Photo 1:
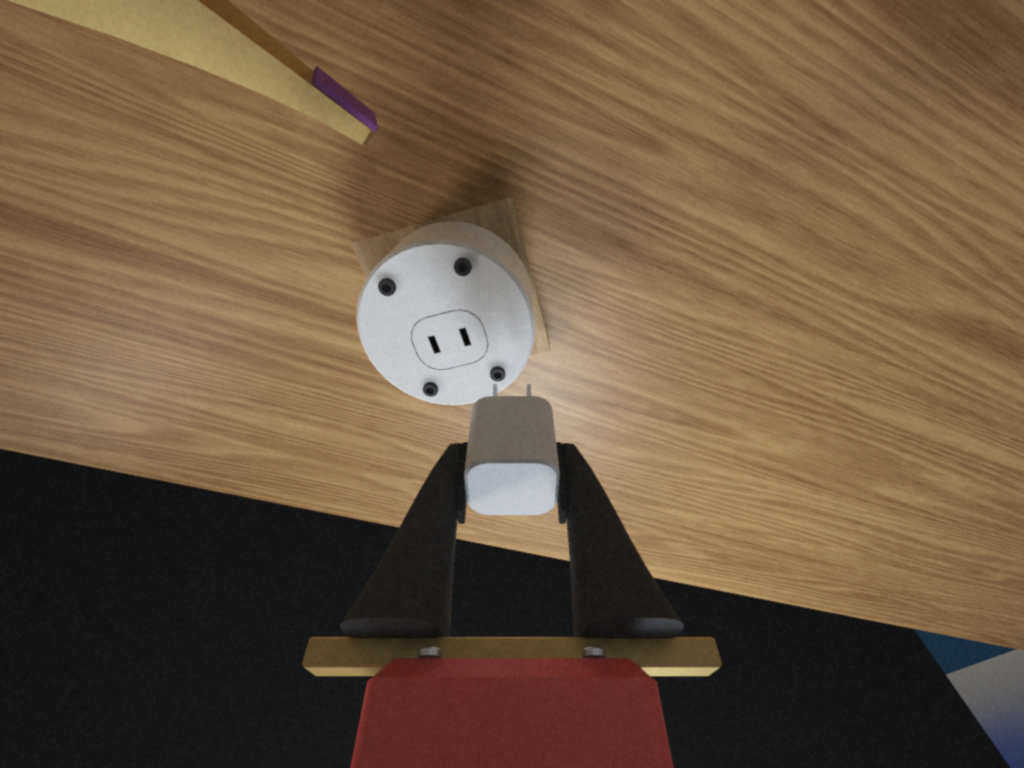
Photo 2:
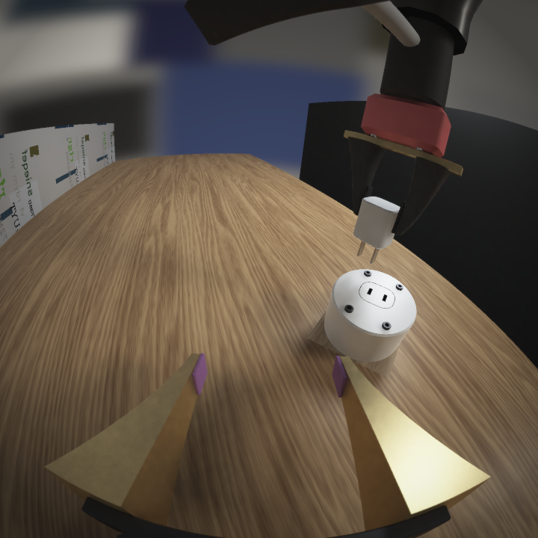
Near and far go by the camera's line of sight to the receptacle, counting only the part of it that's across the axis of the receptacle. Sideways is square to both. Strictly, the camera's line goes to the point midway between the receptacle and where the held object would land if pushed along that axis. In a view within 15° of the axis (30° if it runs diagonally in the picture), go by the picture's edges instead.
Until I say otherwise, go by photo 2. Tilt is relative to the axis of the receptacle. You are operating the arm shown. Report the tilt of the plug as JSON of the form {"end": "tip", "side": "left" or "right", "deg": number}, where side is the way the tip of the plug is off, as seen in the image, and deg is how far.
{"end": "tip", "side": "left", "deg": 2}

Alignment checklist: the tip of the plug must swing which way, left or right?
right

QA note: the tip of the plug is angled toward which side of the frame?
Left

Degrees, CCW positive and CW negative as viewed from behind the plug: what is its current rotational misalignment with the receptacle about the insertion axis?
-15°

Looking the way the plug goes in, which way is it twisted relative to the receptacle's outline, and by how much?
Clockwise, 15°

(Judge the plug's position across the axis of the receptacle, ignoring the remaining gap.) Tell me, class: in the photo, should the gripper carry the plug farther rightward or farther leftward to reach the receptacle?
It should carry it farther rightward.

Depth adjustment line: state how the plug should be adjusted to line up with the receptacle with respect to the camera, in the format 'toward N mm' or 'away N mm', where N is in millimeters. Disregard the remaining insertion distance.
toward 21.9 mm

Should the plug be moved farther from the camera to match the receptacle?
No

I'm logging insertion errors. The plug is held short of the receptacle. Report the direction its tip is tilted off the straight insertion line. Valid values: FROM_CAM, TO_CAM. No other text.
TO_CAM

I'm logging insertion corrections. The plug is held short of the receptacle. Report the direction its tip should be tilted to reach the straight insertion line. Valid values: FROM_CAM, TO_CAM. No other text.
FROM_CAM

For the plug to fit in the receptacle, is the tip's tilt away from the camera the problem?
No
